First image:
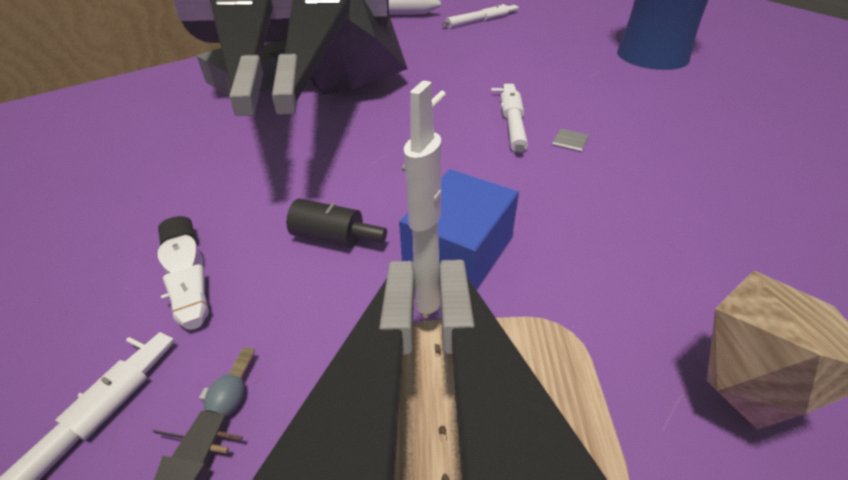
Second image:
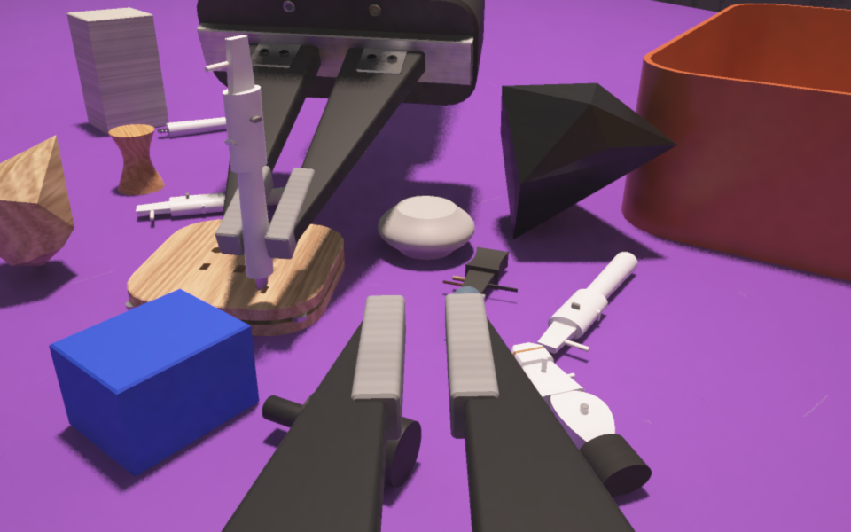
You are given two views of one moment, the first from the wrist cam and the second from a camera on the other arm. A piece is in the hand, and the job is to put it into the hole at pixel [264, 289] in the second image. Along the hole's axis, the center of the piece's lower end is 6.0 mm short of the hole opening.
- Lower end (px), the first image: (428, 314)
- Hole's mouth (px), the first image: (437, 350)
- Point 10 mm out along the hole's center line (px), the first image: (437, 331)
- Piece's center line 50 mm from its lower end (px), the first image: (424, 186)
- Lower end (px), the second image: (261, 288)
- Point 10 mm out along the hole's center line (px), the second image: (261, 262)
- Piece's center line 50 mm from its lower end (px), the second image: (246, 133)
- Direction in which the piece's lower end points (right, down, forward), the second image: [-0.02, 0.88, 0.47]
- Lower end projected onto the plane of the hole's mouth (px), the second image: (263, 305)
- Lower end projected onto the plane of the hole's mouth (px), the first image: (428, 325)
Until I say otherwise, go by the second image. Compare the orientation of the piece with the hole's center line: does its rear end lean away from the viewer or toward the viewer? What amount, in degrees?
Toward, 1°
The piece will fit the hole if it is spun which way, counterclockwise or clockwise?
counterclockwise
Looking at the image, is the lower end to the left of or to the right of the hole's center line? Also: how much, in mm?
Left, 0.8 mm
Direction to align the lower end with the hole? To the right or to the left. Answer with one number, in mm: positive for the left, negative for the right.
-0.8
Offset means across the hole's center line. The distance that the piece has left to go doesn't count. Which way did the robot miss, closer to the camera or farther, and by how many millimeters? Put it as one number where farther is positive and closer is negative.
-9.9 mm
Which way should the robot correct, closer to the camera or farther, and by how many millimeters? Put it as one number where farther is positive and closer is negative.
+9.9 mm
